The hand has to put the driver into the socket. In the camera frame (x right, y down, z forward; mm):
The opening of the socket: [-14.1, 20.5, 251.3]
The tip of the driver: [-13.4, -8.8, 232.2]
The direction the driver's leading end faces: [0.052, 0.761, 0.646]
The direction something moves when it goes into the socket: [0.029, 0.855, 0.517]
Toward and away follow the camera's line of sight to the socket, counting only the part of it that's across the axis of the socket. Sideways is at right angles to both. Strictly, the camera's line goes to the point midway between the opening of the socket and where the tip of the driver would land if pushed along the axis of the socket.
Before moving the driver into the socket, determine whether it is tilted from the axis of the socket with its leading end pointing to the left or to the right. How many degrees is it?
2° right
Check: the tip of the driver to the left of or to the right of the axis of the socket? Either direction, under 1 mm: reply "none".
right
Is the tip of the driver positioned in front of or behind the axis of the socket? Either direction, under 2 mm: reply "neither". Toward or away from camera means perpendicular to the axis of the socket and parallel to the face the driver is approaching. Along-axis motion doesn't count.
neither
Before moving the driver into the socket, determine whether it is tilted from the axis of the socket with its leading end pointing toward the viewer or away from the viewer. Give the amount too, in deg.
9° away
